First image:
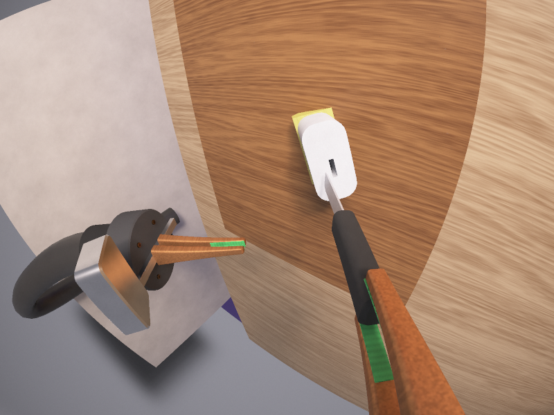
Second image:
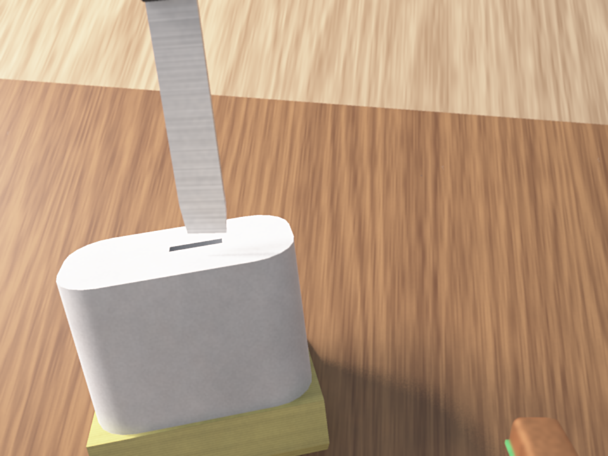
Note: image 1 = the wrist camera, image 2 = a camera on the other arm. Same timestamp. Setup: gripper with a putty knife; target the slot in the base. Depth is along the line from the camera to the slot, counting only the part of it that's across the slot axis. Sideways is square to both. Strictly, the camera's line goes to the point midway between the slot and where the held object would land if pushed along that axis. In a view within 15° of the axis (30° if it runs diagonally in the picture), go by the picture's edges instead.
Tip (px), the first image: (325, 179)
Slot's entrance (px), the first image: (333, 168)
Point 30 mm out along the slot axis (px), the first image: (342, 183)
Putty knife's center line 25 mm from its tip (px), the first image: (331, 194)
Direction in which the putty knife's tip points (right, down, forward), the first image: [-0.01, -0.49, 0.87]
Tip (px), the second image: (207, 233)
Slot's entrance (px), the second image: (195, 244)
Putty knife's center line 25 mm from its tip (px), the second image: (192, 137)
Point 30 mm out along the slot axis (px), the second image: (174, 136)
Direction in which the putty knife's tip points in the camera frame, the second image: [0.08, 0.92, 0.37]
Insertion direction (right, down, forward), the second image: [0.11, 0.92, 0.38]
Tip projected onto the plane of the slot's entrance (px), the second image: (211, 254)
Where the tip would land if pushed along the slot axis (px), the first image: (323, 176)

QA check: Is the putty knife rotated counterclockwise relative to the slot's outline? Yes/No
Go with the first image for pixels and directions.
No

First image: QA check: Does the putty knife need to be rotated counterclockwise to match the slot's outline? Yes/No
Yes

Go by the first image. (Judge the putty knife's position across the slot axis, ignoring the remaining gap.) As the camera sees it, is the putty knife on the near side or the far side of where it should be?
the far side

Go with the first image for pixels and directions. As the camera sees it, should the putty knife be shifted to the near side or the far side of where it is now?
the near side

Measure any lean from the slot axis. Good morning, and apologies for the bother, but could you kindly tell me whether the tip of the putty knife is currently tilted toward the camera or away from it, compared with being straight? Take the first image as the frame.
Toward

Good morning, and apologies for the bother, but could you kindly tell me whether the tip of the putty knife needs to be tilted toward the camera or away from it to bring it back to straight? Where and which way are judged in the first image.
Away

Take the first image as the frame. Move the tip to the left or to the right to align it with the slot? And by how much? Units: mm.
Right, 8.9 mm

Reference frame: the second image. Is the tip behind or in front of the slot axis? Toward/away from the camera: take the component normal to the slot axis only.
In front

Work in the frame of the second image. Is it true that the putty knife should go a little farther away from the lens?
Yes
